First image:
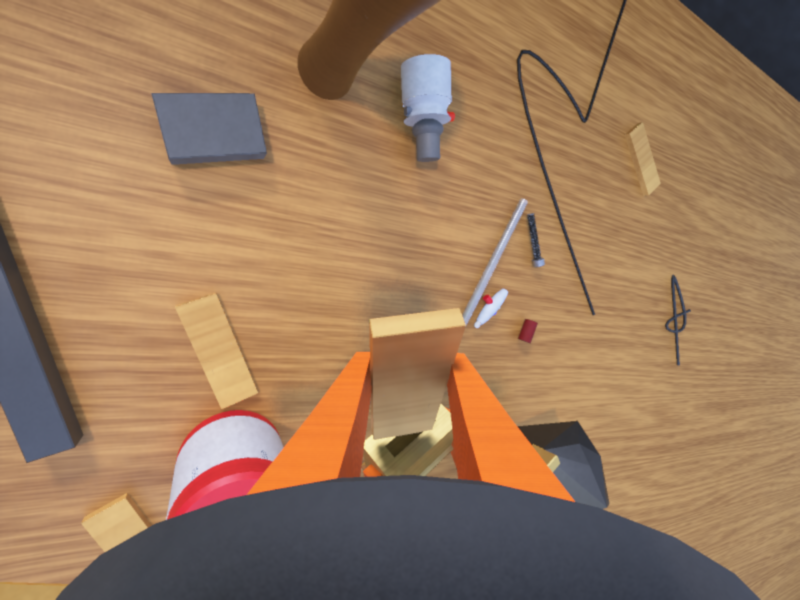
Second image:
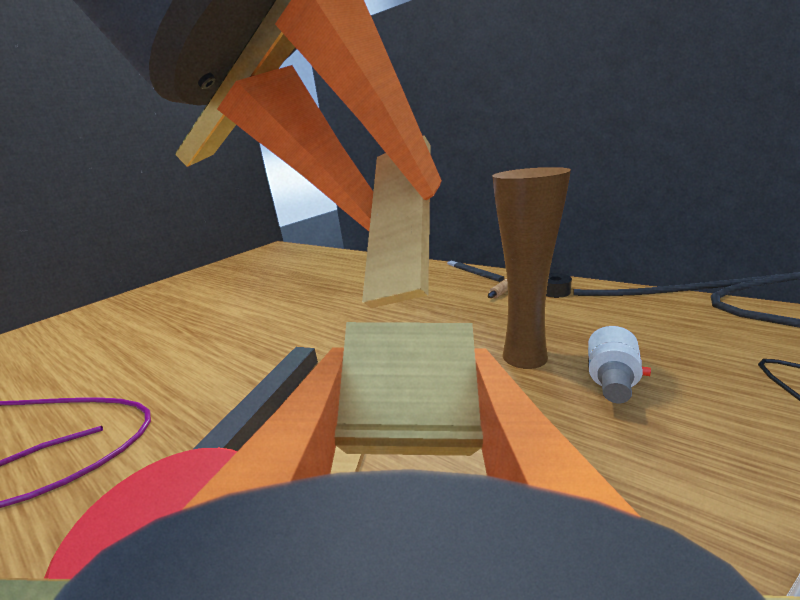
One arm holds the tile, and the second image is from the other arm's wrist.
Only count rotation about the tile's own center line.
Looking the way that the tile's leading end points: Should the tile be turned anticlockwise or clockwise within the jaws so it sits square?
clockwise
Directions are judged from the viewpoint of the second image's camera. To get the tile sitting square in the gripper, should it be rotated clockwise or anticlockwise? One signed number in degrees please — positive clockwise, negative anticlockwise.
-12
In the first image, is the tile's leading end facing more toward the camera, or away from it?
away
